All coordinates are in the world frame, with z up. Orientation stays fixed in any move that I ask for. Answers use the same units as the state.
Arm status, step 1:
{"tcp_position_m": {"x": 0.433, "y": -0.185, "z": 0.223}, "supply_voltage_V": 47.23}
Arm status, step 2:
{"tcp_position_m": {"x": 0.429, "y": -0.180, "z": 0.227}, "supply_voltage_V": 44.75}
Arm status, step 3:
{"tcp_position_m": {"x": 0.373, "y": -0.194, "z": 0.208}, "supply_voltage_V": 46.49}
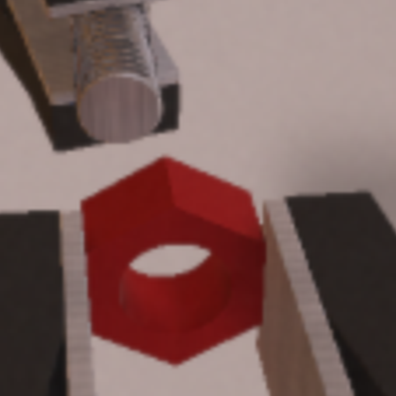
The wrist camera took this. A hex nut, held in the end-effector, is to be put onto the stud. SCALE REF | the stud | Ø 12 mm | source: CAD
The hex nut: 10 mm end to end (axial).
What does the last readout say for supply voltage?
46.49 V

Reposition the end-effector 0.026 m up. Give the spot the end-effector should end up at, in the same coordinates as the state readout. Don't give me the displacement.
{"x": 0.373, "y": -0.194, "z": 0.234}
